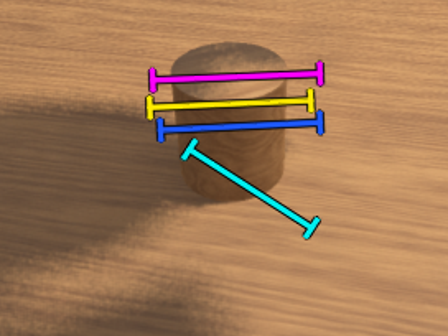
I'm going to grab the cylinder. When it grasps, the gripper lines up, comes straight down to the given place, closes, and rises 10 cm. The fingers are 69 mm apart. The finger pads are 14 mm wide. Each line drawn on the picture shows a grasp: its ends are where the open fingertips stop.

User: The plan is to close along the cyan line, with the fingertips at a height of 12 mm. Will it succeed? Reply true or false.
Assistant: false
